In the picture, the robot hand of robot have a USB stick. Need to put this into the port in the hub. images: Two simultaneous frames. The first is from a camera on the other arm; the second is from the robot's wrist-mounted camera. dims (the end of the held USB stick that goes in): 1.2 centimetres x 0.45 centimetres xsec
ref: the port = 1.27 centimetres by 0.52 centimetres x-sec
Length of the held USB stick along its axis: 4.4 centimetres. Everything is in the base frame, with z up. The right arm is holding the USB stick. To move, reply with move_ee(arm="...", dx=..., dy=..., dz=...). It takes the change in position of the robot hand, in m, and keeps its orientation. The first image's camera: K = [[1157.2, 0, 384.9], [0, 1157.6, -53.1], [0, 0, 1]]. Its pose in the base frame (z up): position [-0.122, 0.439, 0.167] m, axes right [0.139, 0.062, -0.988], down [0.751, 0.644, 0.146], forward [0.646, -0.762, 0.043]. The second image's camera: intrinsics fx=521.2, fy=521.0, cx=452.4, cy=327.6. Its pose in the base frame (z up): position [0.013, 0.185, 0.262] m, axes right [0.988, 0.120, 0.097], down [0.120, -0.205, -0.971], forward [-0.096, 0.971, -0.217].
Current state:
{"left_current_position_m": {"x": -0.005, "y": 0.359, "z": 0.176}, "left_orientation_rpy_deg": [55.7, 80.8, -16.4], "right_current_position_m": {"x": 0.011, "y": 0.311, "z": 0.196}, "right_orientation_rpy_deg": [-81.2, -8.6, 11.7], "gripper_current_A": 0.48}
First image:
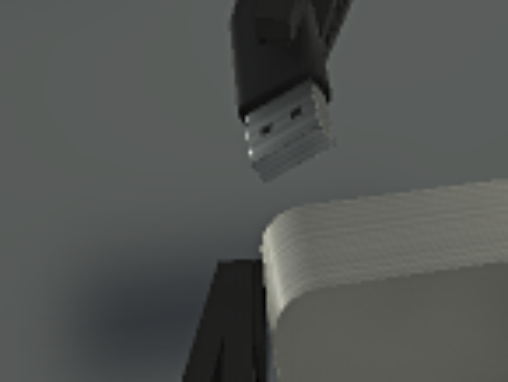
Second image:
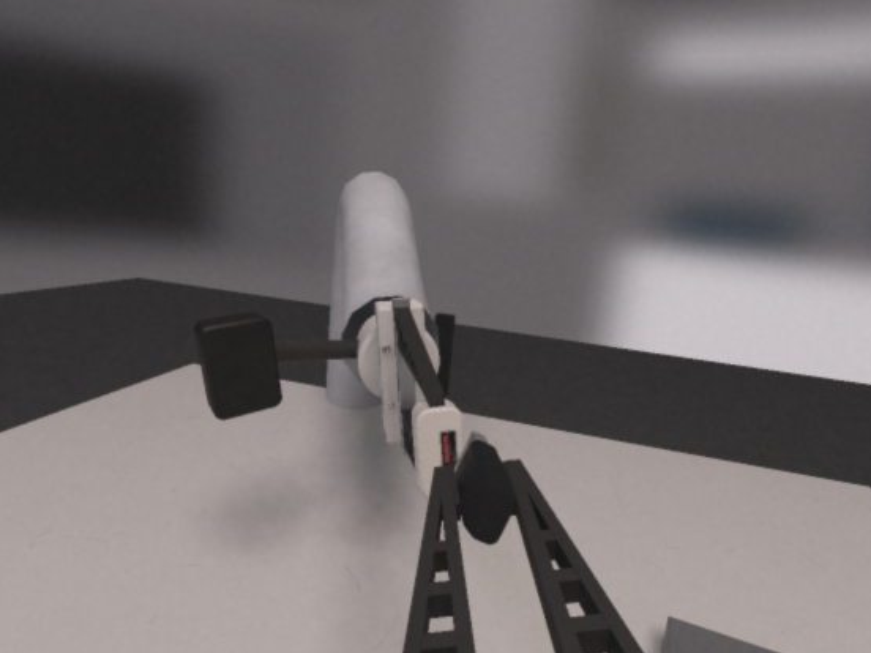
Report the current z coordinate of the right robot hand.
0.196 m
